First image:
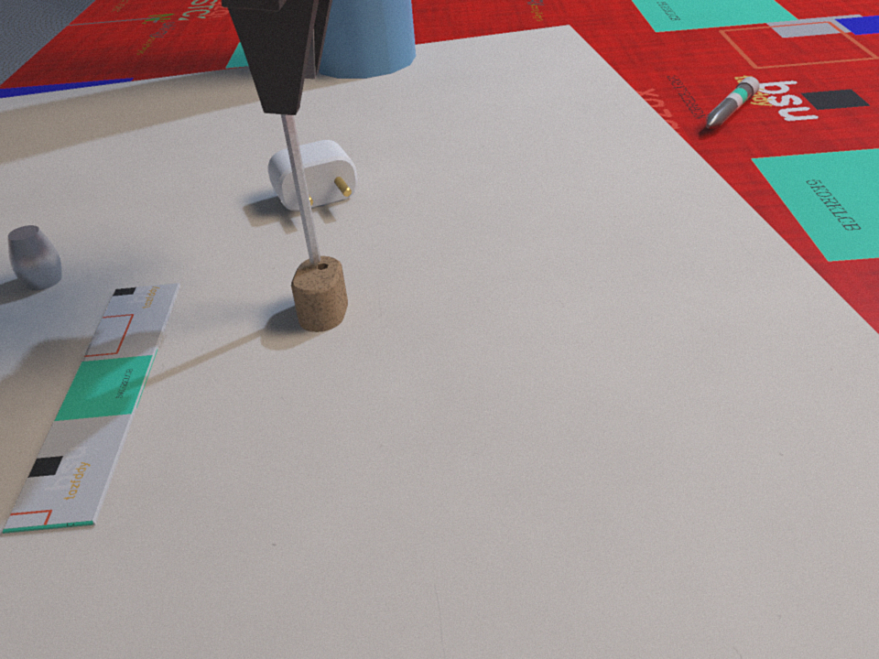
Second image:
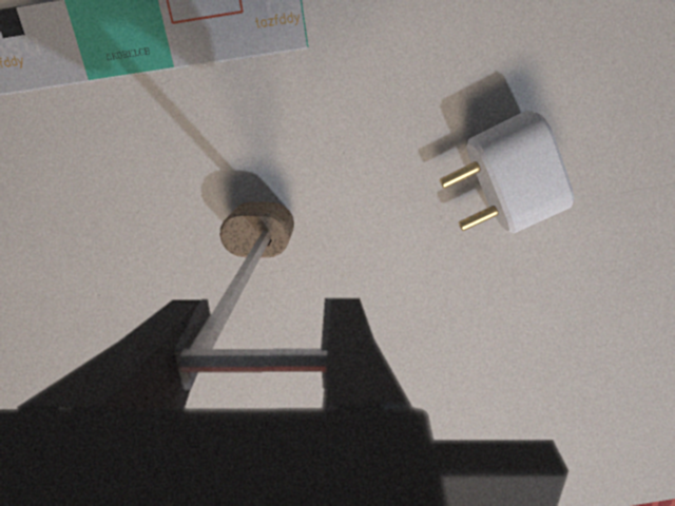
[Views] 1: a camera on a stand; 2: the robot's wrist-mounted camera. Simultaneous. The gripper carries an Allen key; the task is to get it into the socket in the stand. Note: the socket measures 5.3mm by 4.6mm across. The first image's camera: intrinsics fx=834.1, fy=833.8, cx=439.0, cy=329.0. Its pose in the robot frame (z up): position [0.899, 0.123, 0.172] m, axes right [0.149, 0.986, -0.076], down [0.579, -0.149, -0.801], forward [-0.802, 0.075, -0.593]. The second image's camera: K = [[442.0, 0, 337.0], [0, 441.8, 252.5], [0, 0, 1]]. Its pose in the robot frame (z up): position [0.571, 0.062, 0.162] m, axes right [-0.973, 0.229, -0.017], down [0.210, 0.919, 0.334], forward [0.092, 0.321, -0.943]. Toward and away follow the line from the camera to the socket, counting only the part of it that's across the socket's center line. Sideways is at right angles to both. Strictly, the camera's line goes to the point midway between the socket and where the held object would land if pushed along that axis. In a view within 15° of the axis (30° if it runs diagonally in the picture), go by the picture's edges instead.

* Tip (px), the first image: (315, 261)
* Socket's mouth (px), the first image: (322, 266)
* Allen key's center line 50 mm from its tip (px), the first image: (292, 143)
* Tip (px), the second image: (266, 235)
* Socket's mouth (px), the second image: (265, 240)
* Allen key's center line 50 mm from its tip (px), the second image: (235, 289)
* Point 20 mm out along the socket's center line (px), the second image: (255, 258)
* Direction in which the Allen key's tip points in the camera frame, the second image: [0.02, -0.33, 0.94]
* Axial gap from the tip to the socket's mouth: 2.0 mm
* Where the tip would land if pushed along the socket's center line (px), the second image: (267, 234)
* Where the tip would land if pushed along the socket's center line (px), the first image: (316, 265)
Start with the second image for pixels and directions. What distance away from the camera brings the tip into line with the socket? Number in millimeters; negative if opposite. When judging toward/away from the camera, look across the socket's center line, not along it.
2.6
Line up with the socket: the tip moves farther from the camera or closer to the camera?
Farther
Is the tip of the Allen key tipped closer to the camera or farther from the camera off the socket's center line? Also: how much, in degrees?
0 deg
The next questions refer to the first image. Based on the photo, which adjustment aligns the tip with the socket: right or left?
Right
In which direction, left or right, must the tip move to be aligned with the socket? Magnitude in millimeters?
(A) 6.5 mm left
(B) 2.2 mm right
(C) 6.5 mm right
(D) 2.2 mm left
B
